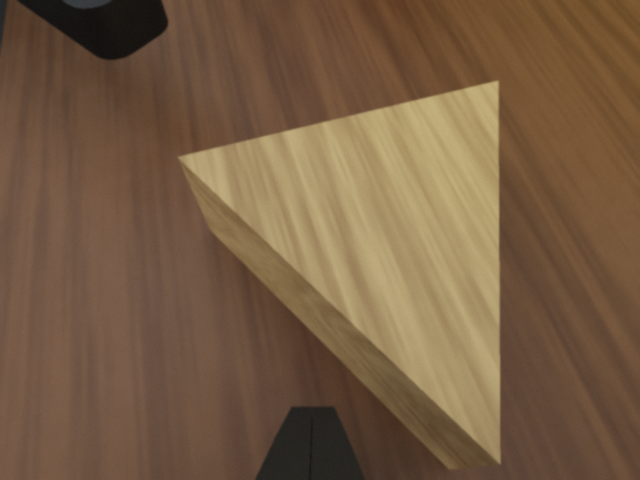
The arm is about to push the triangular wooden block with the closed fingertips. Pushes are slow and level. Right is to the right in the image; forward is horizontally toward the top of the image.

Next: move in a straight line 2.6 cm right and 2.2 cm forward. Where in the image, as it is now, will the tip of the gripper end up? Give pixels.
(428, 317)

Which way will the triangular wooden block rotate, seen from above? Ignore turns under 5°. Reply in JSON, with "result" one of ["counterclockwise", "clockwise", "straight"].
{"result": "counterclockwise"}
